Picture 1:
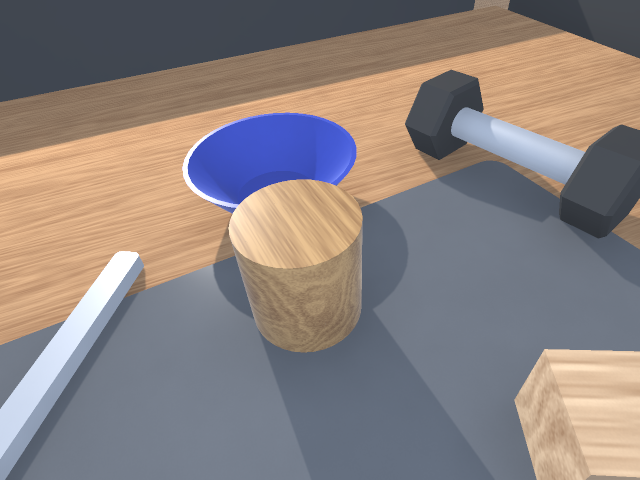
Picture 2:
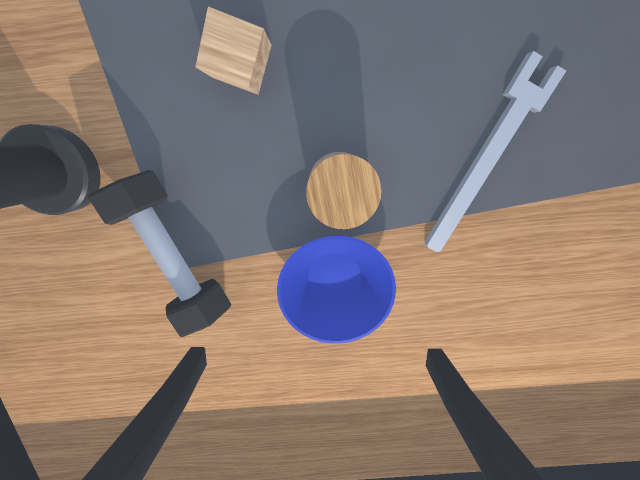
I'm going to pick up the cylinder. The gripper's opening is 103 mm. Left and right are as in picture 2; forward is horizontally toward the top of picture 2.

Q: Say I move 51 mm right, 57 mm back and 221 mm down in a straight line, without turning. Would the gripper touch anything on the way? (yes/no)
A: yes
